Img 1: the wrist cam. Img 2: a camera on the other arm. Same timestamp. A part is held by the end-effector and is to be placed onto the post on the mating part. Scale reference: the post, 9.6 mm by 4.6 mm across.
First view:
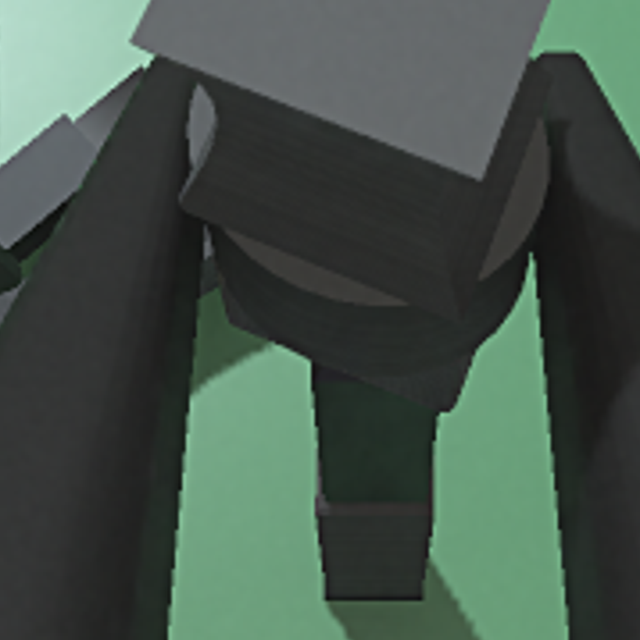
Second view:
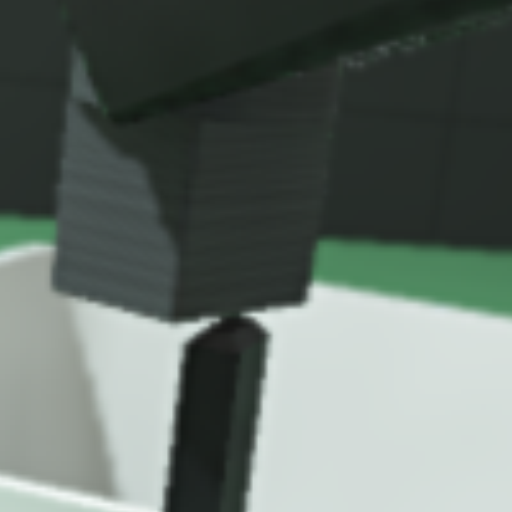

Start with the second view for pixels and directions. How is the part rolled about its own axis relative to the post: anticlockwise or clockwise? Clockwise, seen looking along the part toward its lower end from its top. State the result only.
Clockwise
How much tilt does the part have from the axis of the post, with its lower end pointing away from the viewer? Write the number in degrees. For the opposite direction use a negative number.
0
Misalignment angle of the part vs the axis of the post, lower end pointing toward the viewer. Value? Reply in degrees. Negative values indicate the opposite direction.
0
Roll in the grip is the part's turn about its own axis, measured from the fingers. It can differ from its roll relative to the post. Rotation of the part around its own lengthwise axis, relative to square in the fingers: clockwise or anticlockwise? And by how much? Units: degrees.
Clockwise, 22 deg
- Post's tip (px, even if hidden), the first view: [377, 346]
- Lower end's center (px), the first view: [369, 286]
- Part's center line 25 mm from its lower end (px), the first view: [368, 179]
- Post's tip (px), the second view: [229, 323]
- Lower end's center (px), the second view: [181, 297]
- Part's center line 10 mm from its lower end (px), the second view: [196, 169]
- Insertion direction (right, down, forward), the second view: [-0.11, 0.95, 0.29]
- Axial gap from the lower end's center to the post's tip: 0.0015 m
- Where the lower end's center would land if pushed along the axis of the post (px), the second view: [179, 316]
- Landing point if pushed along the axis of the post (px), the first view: [369, 291]
